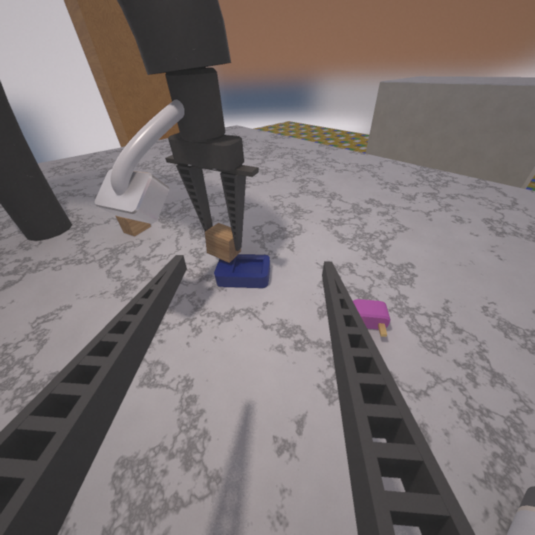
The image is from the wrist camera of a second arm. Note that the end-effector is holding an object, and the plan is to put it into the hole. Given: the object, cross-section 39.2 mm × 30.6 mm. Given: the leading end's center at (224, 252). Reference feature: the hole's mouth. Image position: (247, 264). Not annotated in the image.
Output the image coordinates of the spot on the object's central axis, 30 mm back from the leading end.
(223, 235)
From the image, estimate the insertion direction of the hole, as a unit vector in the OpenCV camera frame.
[0.03, 0.78, 0.63]
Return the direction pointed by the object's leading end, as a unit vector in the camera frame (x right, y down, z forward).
[-0.09, 0.77, 0.63]
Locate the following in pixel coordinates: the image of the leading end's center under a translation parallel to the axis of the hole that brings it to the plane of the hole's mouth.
(224, 256)
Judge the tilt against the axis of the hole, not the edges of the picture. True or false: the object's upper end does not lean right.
false
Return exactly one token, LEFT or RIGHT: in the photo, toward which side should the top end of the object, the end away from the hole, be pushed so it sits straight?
LEFT
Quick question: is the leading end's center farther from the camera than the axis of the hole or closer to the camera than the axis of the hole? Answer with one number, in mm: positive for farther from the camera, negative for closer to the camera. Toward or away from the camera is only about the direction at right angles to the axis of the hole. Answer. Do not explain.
27.2
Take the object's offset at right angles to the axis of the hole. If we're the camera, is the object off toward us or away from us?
away from us
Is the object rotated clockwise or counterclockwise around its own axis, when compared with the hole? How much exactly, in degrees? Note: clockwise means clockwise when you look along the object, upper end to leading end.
clockwise, 22 degrees
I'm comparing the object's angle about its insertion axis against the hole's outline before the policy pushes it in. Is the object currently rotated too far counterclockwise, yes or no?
No.
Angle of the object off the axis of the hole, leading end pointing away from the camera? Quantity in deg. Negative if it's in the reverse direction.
2
